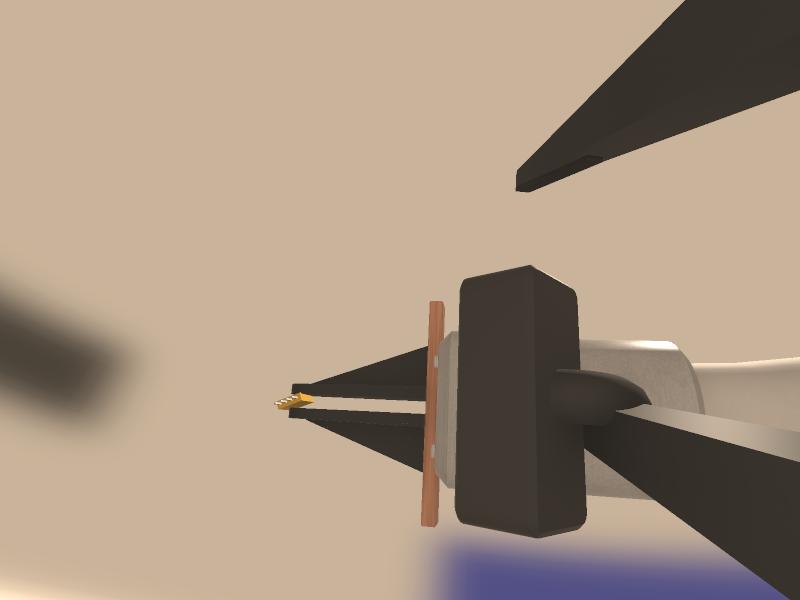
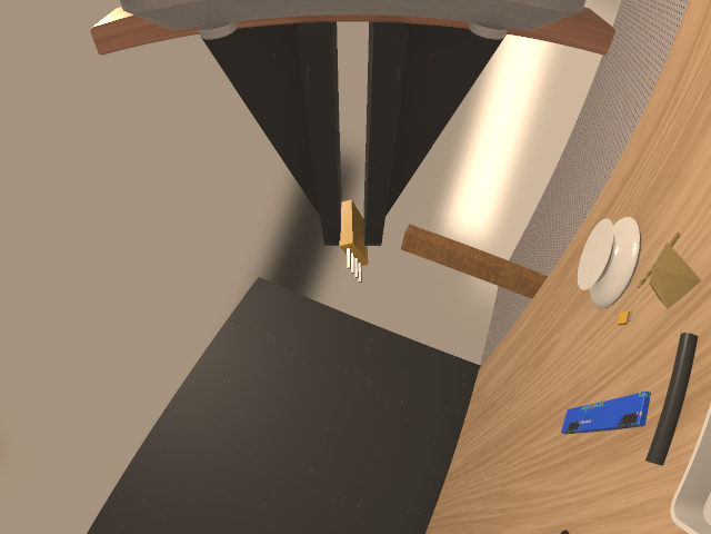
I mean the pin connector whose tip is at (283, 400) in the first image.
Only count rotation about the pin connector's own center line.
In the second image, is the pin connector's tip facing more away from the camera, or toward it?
Toward
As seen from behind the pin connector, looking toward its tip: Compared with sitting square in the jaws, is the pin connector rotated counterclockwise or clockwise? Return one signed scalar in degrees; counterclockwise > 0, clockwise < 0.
-22
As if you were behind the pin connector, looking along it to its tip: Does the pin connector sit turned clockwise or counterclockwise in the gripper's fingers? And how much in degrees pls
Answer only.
Clockwise, 22 degrees
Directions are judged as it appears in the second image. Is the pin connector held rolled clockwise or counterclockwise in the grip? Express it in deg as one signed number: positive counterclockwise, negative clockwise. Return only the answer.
+22
